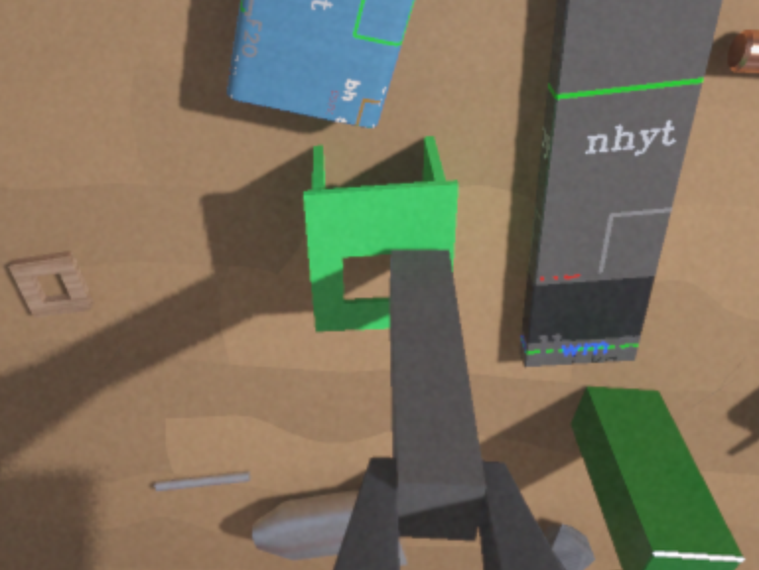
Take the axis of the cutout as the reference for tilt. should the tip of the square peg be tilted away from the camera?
no
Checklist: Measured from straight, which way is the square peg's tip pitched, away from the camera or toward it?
The tip is pitched 3° away from the camera.
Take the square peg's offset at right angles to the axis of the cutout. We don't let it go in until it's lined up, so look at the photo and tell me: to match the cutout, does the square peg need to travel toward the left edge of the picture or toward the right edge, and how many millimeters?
Toward the left edge, 14 mm
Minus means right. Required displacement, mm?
14 mm
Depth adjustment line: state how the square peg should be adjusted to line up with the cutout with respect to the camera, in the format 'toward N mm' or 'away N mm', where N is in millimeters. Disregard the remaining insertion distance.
away 2 mm
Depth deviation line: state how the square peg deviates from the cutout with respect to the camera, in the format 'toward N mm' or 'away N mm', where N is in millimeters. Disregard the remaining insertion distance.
toward 2 mm
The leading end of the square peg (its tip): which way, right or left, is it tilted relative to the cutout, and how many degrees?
Right, 3°
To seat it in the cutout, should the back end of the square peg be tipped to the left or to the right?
right
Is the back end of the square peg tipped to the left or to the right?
left
